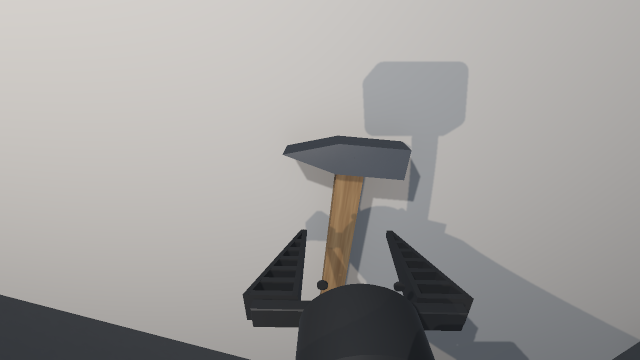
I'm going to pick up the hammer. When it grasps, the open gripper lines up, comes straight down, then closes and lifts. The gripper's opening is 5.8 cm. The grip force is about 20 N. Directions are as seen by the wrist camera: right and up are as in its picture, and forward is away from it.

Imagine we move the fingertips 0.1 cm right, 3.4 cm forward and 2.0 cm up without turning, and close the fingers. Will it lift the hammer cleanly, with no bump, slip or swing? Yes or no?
Yes

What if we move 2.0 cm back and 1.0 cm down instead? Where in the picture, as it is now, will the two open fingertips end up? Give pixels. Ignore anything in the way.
(305, 253) and (394, 254)

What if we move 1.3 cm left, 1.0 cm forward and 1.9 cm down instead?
(290, 253) and (365, 254)
